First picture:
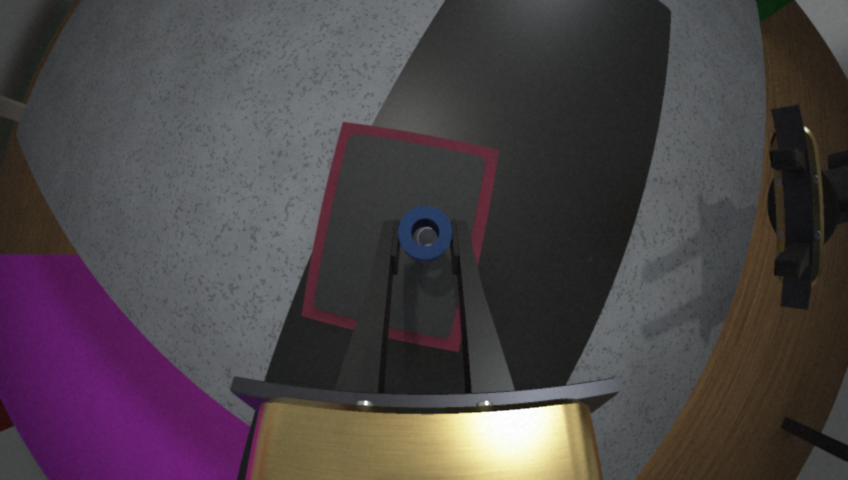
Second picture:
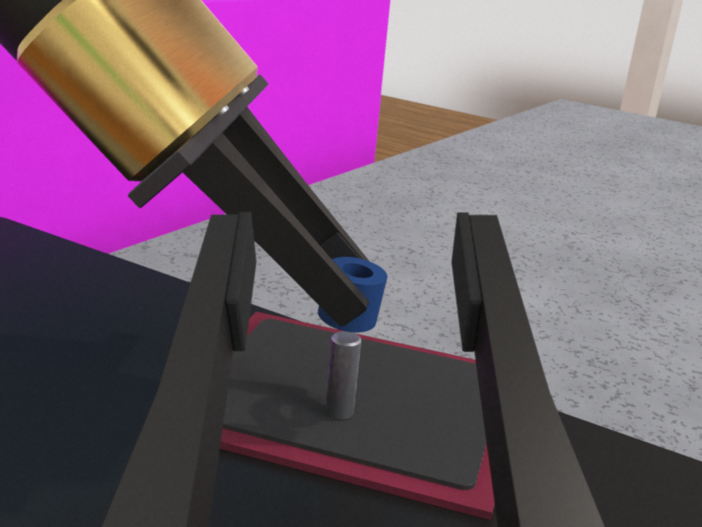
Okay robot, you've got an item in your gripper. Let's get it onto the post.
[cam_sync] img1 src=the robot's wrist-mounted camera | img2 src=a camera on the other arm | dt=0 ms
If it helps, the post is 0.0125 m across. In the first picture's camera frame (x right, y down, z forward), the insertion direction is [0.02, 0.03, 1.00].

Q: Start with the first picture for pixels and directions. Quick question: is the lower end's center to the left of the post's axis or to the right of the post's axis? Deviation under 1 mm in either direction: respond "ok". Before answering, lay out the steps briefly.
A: Lower end at [425, 238], post at [428, 238]
Gap along the axis ≈ 8.3 mm
Pushed straight on, it lands at [425, 239]
Its miss has a component of 2.8 px left
Scale that way ≈ 1.83 px/mm
Offset = 2.8 / 1.83 = 1.5 mm
So: left
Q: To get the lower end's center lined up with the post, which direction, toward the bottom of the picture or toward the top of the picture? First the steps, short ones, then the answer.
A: Lower end at [425, 238], post at [428, 238]
Gap along the axis ≈ 8.3 mm
Pushed straight on, it lands at [425, 239]
Its miss has a component of 1.3 px toward the bottom of the picture
Scale that way ≈ 1.83 px/mm
Offset = 1.3 / 1.83 = 0.7 mm
So: up
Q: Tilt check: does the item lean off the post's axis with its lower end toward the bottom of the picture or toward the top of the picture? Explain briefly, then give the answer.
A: Lower end at [425, 238]
20 mm back along its center line: [425, 232]
If it were straight, that would be at [424, 237]
The difference has a component of 5.0 px toward the top of the picture
At about 2.18 px/mm, that's 5.0 / 2.18 = 2.3 mm
Its rear end leans asin(2.3 / 20) = 7° that way, so its lower end points toward the bottom of the picture
So: down
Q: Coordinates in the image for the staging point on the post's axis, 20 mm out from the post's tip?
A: [428, 236]
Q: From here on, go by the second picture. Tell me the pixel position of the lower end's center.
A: [346, 317]
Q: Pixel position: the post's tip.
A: [346, 337]
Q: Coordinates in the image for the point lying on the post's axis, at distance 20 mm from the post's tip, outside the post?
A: [350, 293]
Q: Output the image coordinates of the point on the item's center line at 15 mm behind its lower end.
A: [354, 285]
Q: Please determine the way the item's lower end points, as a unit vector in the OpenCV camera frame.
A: [-0.20, 0.89, 0.41]
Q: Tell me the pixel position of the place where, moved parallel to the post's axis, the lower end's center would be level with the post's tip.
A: [345, 335]
